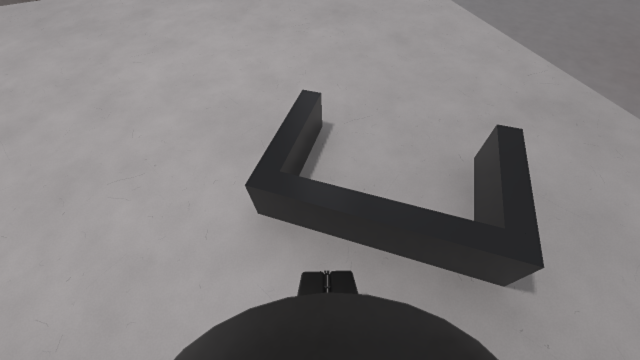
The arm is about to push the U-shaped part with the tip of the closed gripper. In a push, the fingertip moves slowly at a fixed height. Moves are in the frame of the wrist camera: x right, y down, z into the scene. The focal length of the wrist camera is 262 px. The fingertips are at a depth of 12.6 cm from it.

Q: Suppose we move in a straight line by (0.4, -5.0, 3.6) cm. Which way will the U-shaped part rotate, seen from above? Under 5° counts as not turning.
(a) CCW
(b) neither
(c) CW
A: c

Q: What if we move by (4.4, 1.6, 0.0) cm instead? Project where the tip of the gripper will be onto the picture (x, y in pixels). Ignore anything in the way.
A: (419, 316)

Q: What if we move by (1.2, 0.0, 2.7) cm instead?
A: (346, 265)
